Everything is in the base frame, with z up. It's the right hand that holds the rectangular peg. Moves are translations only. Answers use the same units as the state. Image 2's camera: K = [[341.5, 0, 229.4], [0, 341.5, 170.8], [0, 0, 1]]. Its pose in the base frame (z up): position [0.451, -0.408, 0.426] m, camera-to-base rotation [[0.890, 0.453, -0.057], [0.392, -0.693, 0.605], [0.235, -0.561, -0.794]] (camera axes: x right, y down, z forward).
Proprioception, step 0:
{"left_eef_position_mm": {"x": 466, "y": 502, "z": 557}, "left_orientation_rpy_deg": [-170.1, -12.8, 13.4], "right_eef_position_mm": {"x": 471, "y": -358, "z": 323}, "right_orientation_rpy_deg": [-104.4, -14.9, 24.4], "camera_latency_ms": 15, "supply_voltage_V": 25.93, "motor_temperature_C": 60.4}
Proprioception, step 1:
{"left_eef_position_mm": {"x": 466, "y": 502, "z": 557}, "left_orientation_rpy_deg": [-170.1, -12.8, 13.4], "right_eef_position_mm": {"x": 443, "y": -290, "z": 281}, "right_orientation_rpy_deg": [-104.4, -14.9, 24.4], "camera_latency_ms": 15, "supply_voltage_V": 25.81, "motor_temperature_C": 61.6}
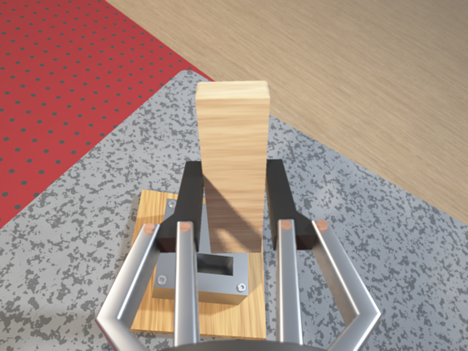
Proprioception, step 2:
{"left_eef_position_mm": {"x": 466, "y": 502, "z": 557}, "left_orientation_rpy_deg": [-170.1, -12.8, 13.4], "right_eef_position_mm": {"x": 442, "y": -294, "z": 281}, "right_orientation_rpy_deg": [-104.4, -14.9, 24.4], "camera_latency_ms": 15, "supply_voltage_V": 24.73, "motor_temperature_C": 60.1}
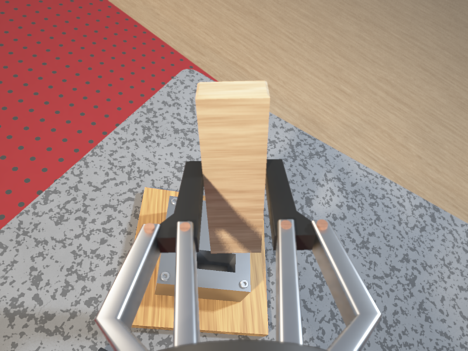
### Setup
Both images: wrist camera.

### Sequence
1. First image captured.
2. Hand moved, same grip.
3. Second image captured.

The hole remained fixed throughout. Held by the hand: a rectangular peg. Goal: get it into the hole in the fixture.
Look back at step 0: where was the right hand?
{"x": 471, "y": -358, "z": 323}
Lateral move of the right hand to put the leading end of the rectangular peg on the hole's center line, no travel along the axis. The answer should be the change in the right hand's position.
{"x": -5, "y": 12, "z": 0}
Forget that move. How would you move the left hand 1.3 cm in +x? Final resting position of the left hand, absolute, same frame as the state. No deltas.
{"x": 479, "y": 502, "z": 557}
